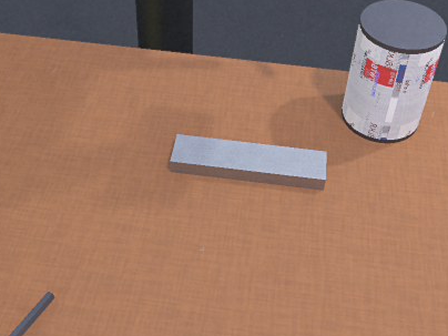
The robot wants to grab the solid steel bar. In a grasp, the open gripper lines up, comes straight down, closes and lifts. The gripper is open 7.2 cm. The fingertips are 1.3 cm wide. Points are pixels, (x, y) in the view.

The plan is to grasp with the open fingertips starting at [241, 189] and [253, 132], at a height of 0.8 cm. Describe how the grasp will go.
It's held firmly, and lifts cleanly.
